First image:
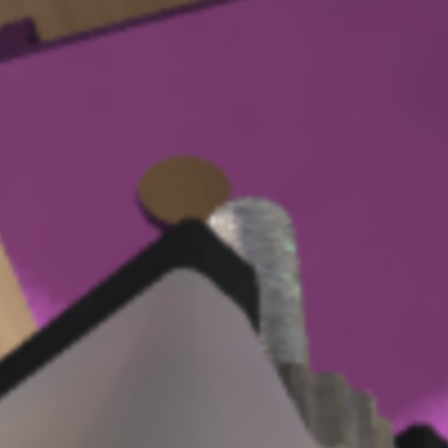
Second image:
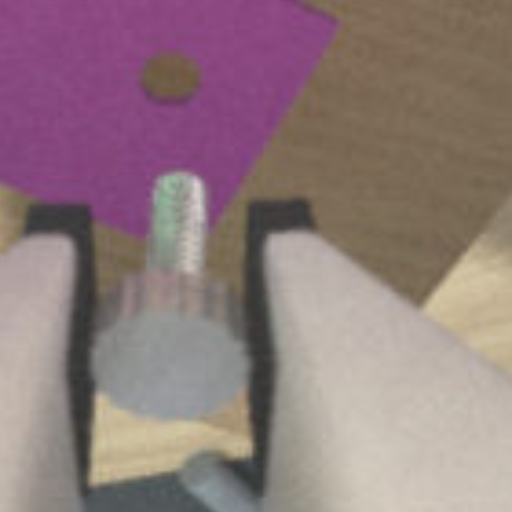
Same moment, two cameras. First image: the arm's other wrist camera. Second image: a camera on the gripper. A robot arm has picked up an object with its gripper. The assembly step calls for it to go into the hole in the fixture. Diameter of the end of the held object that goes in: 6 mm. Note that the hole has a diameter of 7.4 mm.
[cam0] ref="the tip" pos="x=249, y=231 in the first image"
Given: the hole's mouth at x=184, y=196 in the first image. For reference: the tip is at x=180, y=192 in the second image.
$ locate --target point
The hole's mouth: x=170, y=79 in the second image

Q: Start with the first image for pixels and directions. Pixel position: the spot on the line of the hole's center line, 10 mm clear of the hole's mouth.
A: x=182, y=271
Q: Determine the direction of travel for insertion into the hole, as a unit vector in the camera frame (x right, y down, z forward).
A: [0.01, -0.42, 0.91]
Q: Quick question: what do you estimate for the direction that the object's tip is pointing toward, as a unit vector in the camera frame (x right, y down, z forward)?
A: [-0.01, -0.45, 0.89]
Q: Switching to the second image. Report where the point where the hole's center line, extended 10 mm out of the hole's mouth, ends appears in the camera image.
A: x=171, y=123
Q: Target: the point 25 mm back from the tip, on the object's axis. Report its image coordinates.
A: x=170, y=348
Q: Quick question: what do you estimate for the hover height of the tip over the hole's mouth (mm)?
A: 13 mm
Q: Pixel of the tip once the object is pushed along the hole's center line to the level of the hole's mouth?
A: x=179, y=130
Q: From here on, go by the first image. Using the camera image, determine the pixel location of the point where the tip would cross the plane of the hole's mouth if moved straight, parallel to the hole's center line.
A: x=245, y=134
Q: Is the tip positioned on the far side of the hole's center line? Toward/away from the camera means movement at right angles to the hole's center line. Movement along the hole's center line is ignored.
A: no
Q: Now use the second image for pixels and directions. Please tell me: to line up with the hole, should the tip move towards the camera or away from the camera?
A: towards
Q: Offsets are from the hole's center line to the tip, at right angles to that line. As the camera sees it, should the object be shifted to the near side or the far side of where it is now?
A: the near side
